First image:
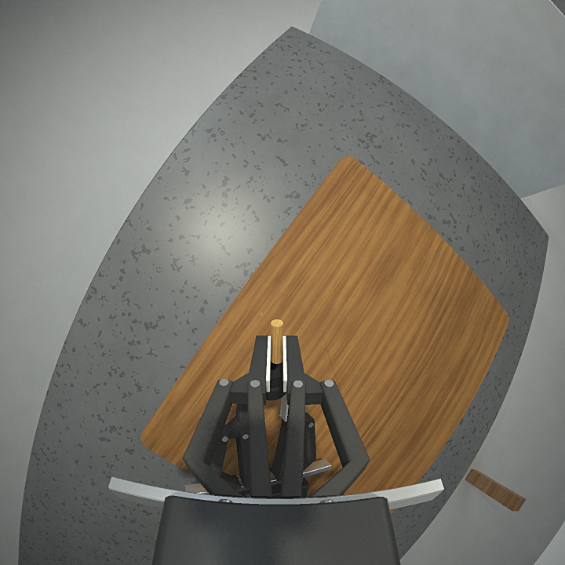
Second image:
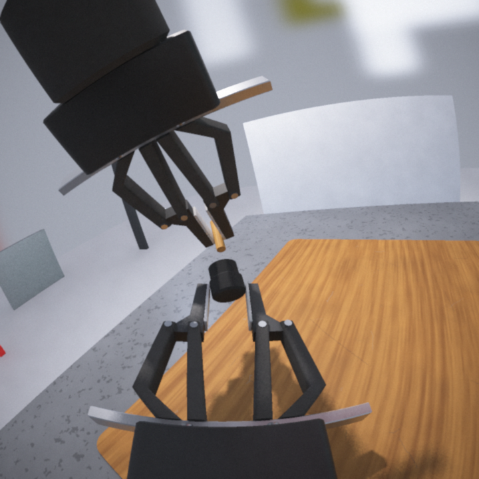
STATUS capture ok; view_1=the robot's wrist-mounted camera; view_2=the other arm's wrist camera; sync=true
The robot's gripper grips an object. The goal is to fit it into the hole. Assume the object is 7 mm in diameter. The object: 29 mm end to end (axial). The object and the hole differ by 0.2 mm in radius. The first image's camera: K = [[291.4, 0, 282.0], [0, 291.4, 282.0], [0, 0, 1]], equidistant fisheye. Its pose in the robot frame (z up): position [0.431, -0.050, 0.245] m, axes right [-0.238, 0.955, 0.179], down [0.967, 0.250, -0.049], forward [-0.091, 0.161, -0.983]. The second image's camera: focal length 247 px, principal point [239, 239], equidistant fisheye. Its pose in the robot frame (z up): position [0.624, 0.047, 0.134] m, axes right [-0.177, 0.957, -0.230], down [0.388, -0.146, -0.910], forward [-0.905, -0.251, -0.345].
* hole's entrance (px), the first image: [271, 366]
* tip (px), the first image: [276, 360]
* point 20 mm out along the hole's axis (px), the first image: [271, 344]
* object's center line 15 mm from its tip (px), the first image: [276, 342]
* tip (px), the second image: [221, 249]
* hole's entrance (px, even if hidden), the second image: [222, 267]
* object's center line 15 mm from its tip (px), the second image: [217, 234]
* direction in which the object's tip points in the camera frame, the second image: [0.25, 0.75, -0.62]
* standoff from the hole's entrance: 12 mm
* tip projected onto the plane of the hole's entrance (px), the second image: [224, 262]
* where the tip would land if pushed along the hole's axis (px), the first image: [276, 372]

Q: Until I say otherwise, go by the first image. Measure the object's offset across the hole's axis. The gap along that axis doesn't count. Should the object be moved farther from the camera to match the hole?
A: Yes

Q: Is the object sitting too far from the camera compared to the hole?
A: No

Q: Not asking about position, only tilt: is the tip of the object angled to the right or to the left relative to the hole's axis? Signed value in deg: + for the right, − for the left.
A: 1
